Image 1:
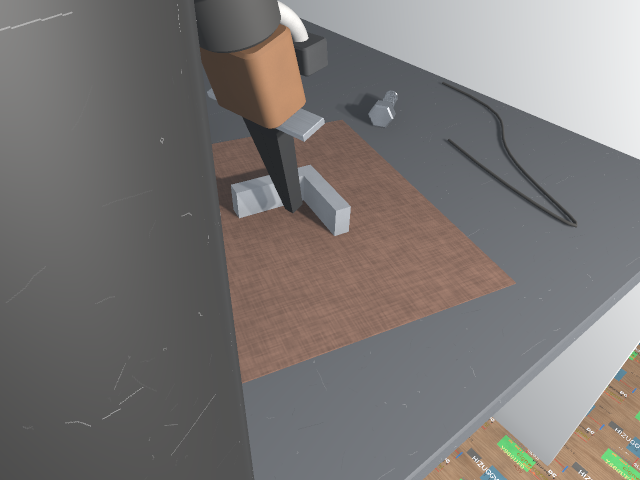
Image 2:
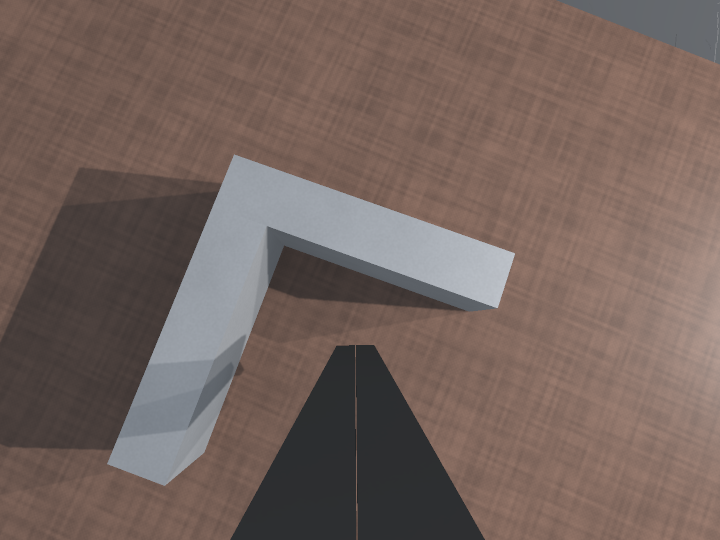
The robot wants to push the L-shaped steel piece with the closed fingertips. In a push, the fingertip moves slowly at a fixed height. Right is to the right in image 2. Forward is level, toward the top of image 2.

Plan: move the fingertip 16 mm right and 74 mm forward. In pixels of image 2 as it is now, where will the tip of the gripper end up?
[408, 129]

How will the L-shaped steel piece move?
It slides, and turns counterclockwise by about 35° (seen from above).

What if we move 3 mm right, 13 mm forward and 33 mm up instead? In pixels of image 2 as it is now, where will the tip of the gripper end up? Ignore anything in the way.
[367, 323]
